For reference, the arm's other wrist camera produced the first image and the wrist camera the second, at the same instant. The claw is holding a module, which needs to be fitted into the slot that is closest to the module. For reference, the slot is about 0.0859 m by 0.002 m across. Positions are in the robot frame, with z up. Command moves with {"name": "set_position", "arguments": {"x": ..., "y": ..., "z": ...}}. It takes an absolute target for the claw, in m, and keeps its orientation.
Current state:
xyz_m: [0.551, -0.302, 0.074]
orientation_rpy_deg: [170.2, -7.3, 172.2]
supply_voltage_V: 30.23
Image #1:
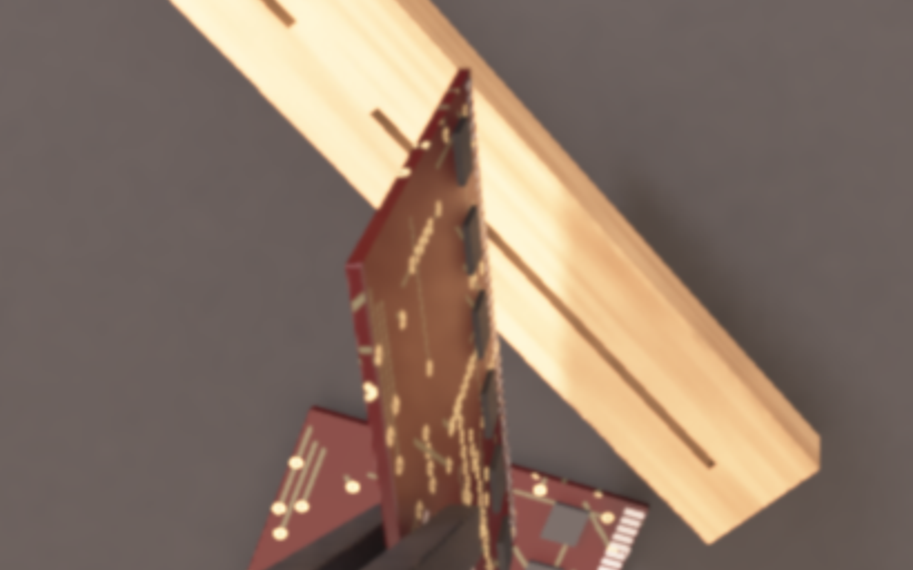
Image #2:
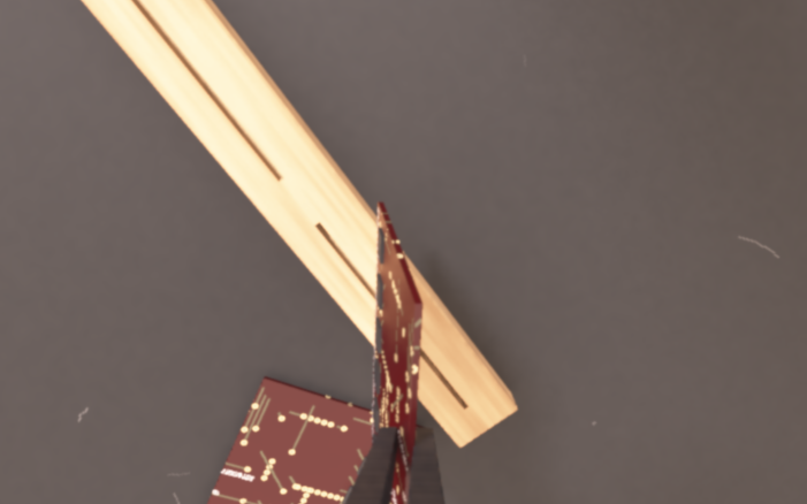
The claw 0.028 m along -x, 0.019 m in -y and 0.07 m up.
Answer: {"name": "set_position", "arguments": {"x": 0.523, "y": -0.321, "z": 0.144}}

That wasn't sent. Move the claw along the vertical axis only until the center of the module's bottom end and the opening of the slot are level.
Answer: {"name": "set_position", "arguments": {"x": 0.551, "y": -0.302, "z": 0.061}}
